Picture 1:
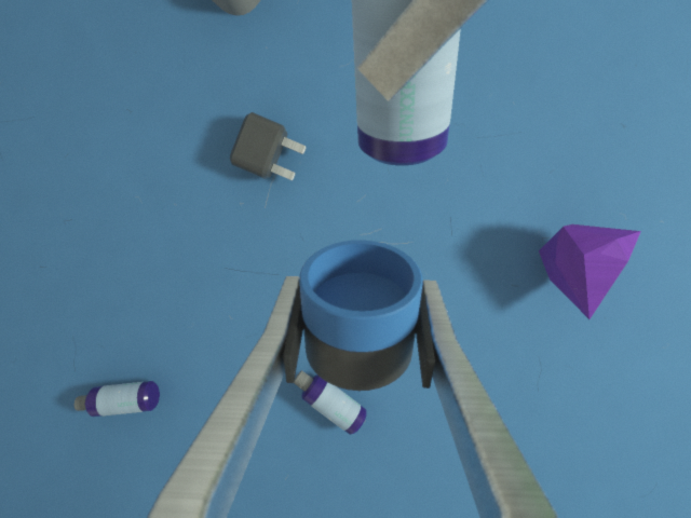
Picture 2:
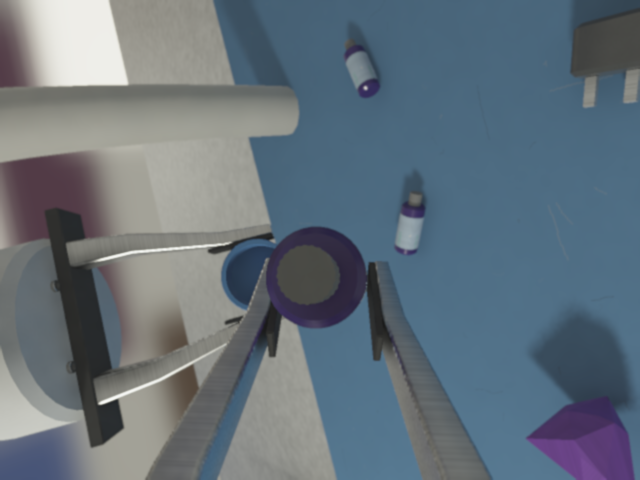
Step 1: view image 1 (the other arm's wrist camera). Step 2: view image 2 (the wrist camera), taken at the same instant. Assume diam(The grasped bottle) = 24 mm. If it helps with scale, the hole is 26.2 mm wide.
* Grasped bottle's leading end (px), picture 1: [402, 146]
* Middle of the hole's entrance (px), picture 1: [360, 274]
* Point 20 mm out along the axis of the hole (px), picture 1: [362, 203]
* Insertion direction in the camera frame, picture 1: [0.00, 0.79, 0.61]
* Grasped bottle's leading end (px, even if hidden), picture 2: [334, 281]
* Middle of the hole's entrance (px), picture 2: [257, 275]
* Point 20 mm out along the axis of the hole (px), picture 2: [247, 274]
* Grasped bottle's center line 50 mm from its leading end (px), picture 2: [315, 276]
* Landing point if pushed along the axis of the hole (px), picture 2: [333, 280]
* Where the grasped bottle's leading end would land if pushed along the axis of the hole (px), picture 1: [396, 212]
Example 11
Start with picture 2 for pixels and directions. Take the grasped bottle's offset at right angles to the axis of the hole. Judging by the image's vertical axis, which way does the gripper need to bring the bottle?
Up
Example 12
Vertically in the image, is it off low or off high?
Low
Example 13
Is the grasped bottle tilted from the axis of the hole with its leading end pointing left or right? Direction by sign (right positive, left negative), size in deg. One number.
6
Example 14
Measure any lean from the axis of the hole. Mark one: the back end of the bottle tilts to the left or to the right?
left
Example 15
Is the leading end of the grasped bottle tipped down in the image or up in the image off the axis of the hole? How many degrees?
Down, 2°
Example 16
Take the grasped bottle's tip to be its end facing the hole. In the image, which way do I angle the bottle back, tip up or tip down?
Tip up
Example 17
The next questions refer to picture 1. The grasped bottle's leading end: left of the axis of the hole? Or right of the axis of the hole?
Right
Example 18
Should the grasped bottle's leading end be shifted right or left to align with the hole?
Left
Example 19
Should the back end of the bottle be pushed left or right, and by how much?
Right, 3°
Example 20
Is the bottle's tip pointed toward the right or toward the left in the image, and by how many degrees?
Toward the right, 3°
